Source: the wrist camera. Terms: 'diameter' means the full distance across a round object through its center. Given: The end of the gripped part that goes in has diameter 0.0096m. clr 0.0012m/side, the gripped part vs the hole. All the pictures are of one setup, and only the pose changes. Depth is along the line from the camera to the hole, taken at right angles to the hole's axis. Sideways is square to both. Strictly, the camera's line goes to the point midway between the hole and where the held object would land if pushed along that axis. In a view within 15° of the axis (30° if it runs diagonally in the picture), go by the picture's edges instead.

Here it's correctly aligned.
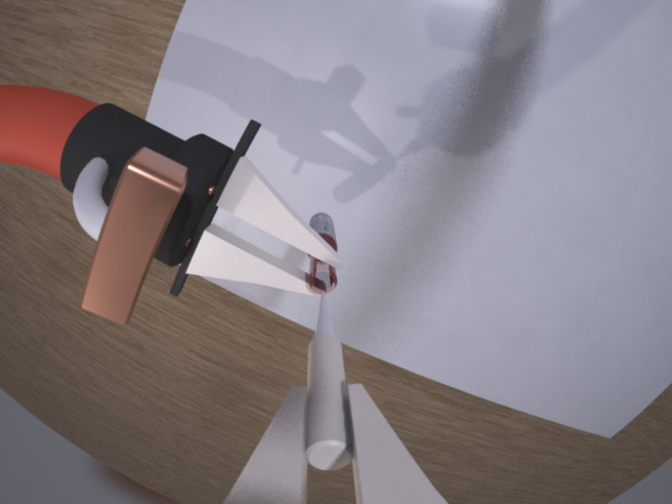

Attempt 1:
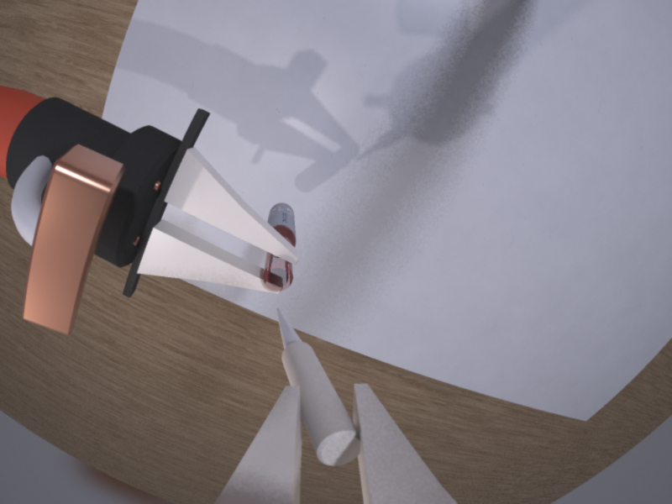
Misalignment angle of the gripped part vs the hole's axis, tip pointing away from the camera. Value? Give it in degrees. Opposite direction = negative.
8
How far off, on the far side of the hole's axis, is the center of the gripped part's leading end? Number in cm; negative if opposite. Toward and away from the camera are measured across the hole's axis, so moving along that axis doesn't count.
1.41
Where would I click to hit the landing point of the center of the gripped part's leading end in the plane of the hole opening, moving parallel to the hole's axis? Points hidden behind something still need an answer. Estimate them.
(278, 300)
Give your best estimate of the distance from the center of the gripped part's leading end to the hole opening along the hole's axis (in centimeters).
1.12 cm

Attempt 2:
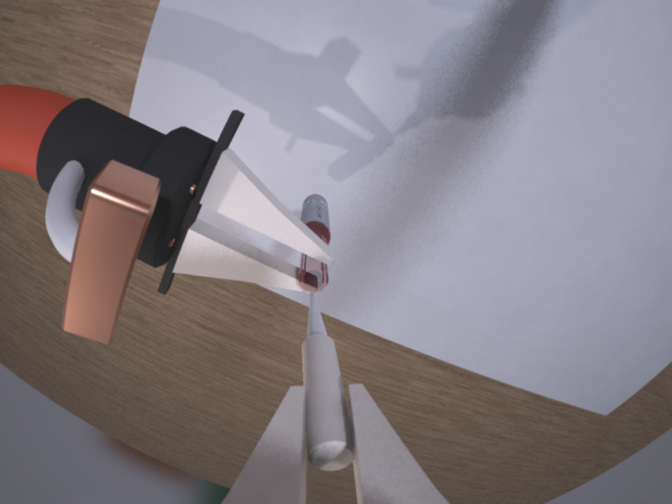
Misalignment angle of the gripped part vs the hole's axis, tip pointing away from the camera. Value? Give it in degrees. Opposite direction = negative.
5
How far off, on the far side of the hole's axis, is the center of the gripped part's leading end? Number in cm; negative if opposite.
0.21
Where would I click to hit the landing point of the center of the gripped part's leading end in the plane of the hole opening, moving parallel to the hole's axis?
(312, 282)
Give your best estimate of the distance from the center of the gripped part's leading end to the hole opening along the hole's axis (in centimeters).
1.05 cm

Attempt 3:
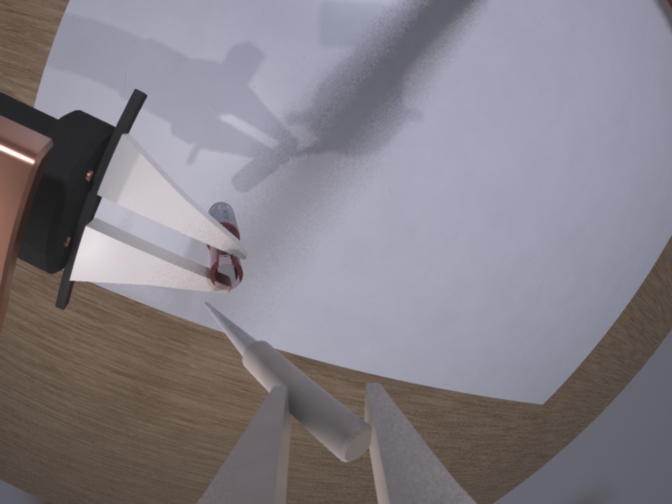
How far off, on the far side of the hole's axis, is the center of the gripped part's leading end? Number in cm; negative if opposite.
1.50
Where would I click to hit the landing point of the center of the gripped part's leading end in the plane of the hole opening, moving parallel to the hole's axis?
(206, 302)
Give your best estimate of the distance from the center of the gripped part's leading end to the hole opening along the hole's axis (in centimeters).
0.05 cm

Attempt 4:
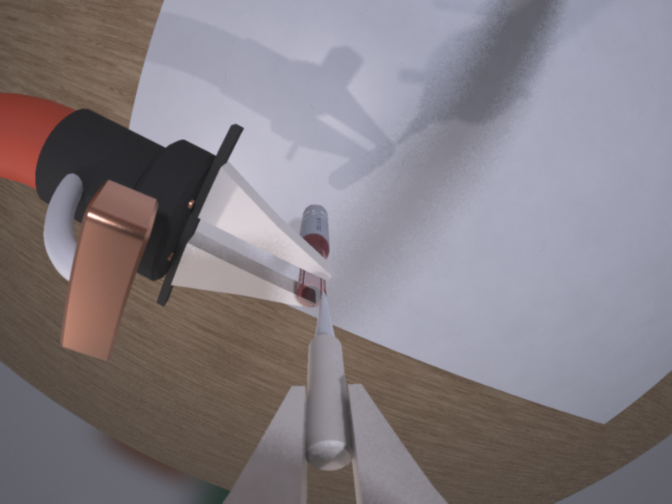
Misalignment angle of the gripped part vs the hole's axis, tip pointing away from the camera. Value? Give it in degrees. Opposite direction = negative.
6
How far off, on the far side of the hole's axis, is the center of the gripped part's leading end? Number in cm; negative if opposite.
-0.51
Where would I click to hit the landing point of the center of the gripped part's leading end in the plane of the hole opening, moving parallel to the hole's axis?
(323, 287)
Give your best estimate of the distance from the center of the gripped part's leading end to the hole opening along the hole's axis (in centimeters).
0.68 cm

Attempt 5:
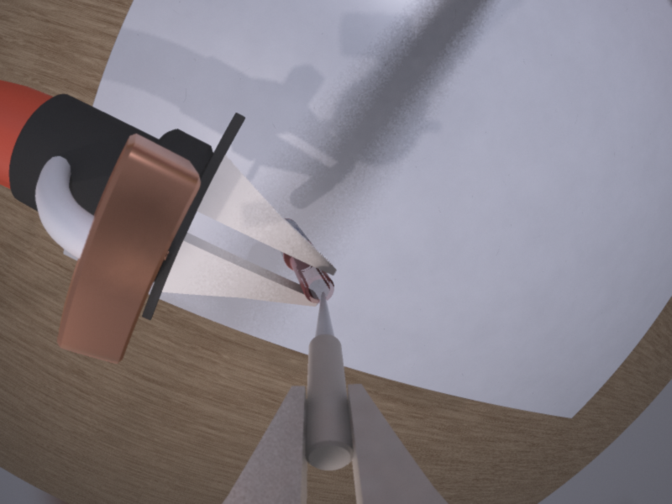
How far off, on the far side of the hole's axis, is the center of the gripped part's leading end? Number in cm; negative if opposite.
0.29
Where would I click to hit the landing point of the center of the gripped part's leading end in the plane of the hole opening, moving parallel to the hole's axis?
(323, 292)
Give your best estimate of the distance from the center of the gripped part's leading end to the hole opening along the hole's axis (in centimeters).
0.07 cm

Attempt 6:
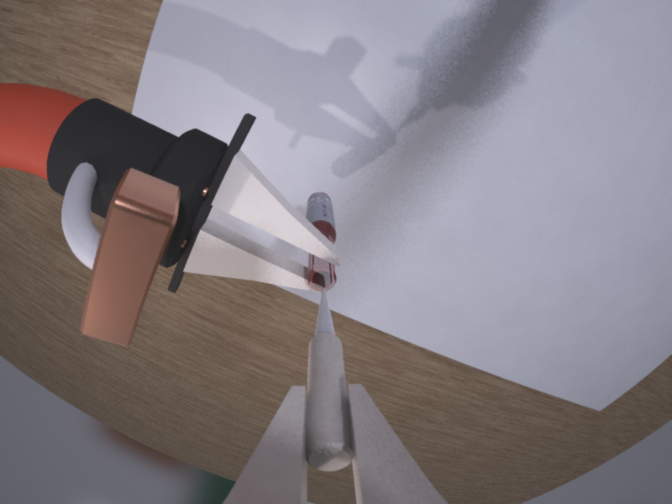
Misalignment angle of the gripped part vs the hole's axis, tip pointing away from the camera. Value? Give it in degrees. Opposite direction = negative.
6
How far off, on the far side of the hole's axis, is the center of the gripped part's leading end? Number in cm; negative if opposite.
-0.26
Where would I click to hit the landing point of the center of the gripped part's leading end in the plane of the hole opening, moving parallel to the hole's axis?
(323, 275)
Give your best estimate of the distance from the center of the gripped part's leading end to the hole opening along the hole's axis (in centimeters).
1.61 cm

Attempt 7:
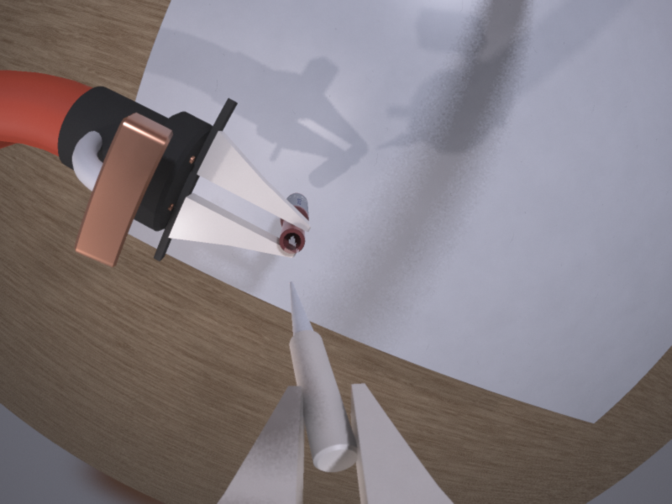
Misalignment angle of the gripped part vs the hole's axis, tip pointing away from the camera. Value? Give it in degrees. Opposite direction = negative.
-4
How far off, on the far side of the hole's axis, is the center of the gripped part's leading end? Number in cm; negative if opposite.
1.05
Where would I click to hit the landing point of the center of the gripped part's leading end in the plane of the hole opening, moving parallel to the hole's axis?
(293, 256)
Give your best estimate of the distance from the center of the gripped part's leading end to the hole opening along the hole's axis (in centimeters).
4.62 cm
